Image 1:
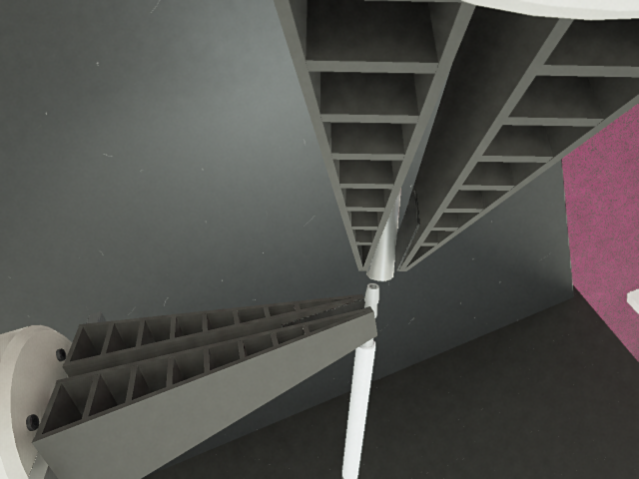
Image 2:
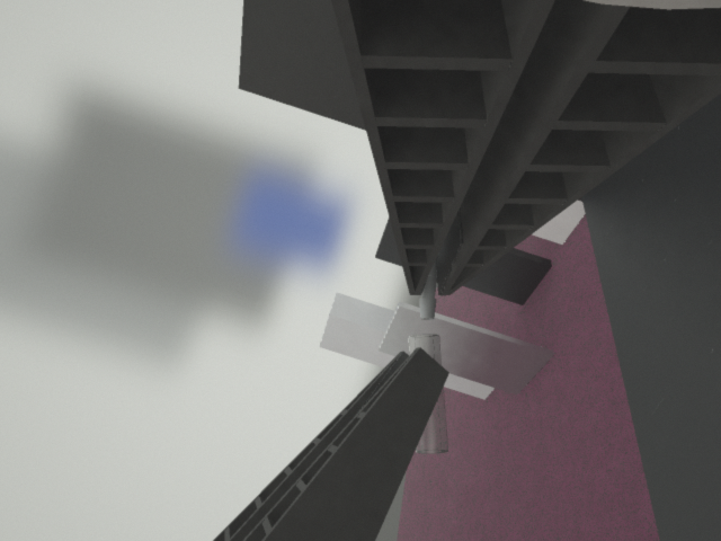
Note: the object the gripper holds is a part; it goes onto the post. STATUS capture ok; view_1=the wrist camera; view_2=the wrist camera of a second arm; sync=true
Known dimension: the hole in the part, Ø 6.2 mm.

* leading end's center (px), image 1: (379, 275)
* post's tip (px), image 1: (373, 286)
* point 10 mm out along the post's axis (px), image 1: (375, 264)
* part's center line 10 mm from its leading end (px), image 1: (381, 252)
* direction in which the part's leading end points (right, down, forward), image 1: [-0.02, 0.93, 0.37]
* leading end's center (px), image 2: (423, 335)
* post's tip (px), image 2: (427, 319)
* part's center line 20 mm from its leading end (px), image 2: (428, 397)
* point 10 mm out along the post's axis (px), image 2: (426, 349)
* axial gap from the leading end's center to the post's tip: 0.005 m
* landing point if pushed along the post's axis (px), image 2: (424, 319)
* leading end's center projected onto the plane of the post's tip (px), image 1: (378, 286)
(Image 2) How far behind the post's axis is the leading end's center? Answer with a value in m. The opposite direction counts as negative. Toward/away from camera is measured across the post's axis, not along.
0.002
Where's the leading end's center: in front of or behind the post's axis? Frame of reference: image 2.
behind
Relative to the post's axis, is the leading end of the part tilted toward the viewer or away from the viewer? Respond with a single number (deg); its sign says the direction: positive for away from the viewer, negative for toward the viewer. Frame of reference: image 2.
-1
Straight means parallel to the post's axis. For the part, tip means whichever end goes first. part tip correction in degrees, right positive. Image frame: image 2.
6
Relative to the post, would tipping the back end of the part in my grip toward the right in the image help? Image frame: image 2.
No
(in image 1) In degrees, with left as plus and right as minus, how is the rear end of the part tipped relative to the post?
+3°
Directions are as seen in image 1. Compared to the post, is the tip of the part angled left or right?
Right.
